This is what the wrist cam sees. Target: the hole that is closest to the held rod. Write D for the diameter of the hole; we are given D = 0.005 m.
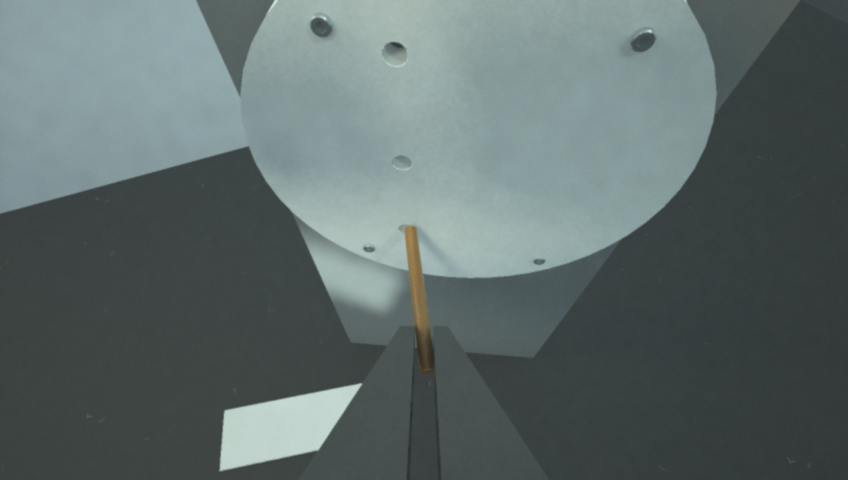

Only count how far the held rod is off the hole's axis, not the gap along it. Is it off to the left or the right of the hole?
right
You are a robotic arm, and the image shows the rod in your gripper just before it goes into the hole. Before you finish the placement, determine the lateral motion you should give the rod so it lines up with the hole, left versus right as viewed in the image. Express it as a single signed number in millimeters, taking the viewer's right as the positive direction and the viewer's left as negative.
-1.3 mm
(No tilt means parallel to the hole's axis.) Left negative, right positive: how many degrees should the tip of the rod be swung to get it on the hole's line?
12°
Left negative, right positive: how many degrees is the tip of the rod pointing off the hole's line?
-12°
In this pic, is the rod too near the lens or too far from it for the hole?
Too near
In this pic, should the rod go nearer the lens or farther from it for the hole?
Farther
